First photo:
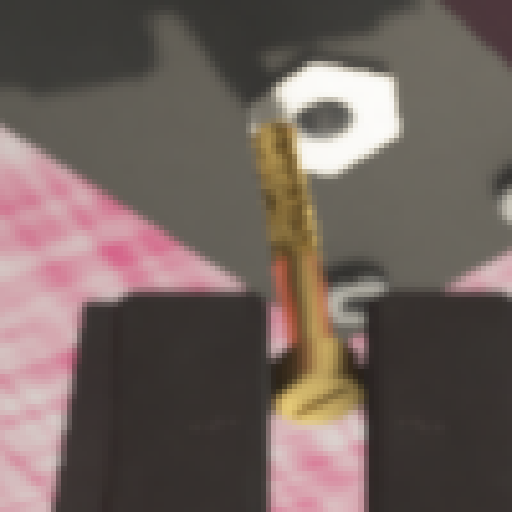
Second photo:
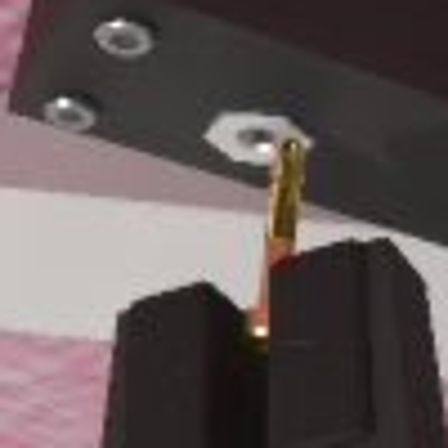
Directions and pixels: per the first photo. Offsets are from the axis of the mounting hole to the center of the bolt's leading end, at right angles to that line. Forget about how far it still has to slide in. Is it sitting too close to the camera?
Yes
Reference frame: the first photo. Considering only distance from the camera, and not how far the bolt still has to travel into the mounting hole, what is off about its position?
It is too close to the camera
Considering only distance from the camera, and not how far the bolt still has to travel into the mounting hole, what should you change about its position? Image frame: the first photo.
Move it farther from the camera
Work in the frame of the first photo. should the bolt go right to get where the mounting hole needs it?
yes
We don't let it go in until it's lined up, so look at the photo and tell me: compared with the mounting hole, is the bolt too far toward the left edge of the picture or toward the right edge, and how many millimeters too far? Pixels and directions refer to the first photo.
Toward the left edge, 3.3 mm
